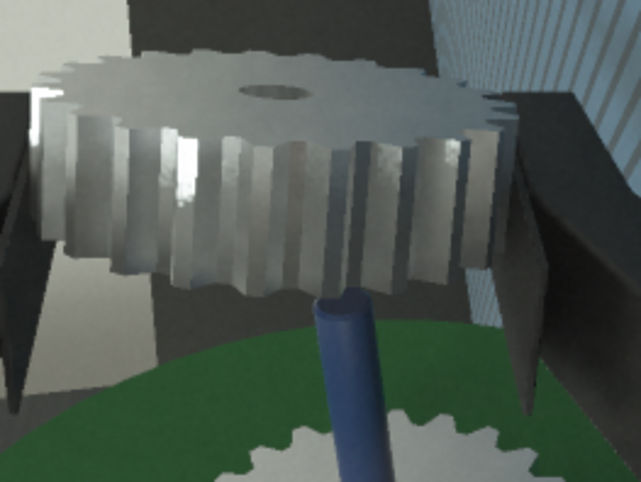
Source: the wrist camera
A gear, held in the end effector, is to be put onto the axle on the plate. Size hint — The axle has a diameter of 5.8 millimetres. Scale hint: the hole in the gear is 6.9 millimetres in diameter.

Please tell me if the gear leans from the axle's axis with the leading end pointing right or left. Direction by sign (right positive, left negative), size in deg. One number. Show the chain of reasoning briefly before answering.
Leading end at [268, 220]
10 mm back along its center line: [274, 117]
If it were straight, that would be at [252, 128]
The difference has a component of 22.7 px right
At about 10.8 px/mm, that's 22.7 / 10.8 = 2.1 mm
Its back end leans asin(2.1 / 10) = 12° that way, so its leading end points left
Answer: -12
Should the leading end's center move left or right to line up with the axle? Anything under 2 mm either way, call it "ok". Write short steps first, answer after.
Leading end at [268, 220], axle at [341, 300]
Gap along the axis ≈ 9.7 mm
Pushed straight on, it lands at [282, 303]
Its miss has a component of 59.3 px left
Scale that way ≈ 10.21 px/mm
Offset = 59.3 / 10.21 = 5.8 mm
Answer: Right
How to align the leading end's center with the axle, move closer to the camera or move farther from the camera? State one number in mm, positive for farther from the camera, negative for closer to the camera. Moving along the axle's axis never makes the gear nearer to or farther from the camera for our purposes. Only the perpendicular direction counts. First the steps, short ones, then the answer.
Leading end at [268, 220], axle at [341, 300]
Gap along the axis ≈ 9.7 mm
Pushed straight on, it lands at [282, 303]
Its miss has a component of 6.1 px farther from the camera
Scale that way ≈ 5.85 px/mm
Offset = 6.1 / 5.85 = 1.0 mm
Answer: -1.0
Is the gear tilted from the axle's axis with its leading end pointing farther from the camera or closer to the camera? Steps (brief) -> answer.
If it were straight, the gear would be seen about 58° from end-on
It's seen about 74° from end-on
Its back end leans 74 - 58 = 16° farther from the camera, so its leading end points closer to the camera
Answer: Closer
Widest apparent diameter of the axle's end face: 50 px
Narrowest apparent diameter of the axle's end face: 29 px
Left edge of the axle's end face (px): [317, 304]
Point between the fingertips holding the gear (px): [270, 159]
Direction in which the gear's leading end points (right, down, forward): [-0.06, 0.97, 0.25]
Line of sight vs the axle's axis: 55°
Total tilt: 20°
